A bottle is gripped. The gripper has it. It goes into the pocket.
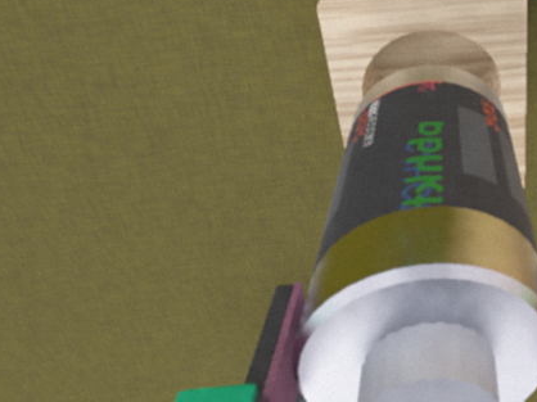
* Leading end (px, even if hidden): (431, 129)
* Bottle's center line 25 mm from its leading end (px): (430, 170)
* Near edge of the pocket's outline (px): (433, 30)
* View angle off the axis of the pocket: 34.3 deg
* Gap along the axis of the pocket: 28 mm
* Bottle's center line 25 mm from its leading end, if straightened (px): (430, 172)
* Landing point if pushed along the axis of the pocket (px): (431, 91)
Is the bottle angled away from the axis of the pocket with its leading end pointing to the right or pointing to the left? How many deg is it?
0.2 deg left
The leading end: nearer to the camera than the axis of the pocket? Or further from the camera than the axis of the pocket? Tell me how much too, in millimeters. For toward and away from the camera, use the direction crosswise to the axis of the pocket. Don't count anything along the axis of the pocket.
0 mm
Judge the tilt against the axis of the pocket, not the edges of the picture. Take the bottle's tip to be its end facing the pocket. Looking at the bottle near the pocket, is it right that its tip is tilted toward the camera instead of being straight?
No
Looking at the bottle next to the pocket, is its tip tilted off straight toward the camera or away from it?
Its tip is tilted off away from the camera.
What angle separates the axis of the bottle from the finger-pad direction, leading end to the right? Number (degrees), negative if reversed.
0.0
